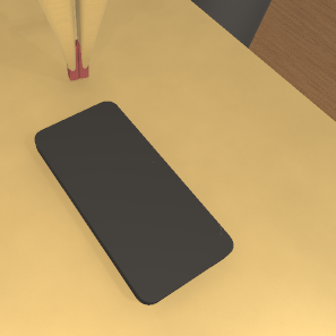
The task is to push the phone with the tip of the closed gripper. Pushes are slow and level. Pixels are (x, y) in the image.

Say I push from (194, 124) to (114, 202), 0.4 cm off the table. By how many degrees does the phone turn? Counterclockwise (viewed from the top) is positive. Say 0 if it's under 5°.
0
